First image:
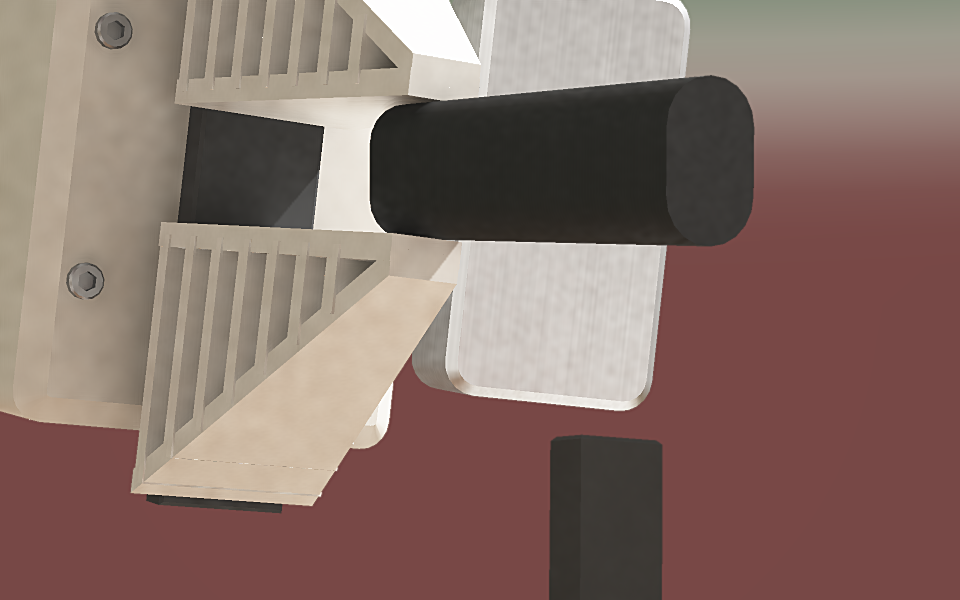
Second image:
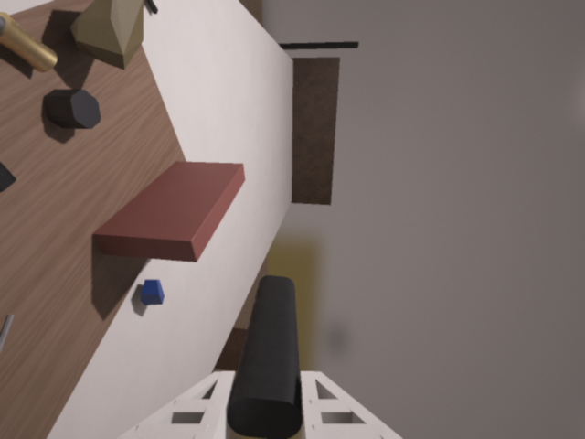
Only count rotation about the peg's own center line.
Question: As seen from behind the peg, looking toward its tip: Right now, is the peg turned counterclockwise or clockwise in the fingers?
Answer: Clockwise
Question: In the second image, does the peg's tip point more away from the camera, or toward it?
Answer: Away
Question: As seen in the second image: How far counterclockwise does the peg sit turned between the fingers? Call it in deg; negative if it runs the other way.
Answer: -7
